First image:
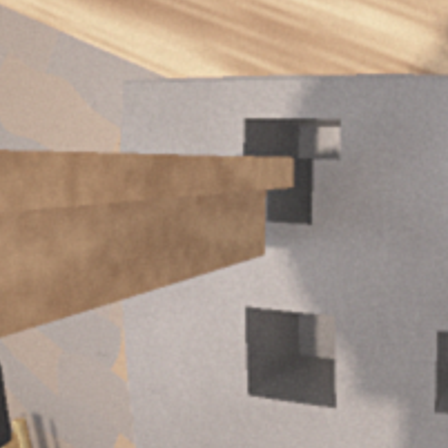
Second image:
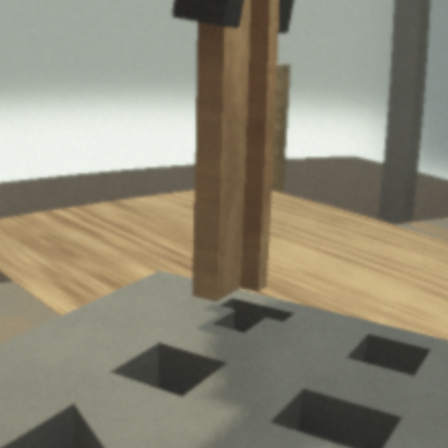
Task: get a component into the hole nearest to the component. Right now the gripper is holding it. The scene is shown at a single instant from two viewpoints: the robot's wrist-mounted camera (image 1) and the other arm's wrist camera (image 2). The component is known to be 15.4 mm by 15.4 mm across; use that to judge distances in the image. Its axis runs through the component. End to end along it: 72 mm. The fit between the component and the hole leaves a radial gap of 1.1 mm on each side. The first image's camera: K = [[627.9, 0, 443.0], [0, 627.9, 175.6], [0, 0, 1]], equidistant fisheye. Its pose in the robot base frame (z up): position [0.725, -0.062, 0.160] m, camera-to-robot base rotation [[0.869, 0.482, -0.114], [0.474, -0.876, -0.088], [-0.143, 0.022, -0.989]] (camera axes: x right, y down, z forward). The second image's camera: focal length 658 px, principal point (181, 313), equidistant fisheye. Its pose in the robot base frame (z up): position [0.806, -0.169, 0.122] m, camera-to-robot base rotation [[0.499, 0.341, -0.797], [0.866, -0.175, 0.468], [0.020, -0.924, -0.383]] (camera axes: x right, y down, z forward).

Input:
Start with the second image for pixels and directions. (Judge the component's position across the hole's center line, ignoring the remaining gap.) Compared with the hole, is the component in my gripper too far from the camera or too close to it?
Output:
It's too close to the camera.
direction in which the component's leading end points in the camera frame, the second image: [-0.01, 0.93, 0.37]
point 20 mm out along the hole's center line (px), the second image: (251, 235)
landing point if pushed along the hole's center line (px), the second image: (220, 319)
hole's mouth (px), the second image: (246, 316)
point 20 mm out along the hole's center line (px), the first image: (235, 173)
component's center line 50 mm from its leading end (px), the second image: (228, 66)
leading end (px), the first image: (247, 205)
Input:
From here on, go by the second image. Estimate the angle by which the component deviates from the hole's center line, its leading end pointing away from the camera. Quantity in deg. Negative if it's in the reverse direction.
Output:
-0.6
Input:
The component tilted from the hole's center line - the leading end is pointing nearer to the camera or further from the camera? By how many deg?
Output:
nearer, 0.6°
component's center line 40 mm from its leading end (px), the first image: (79, 227)
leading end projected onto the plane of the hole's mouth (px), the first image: (267, 202)
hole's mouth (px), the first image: (289, 171)
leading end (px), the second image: (221, 289)
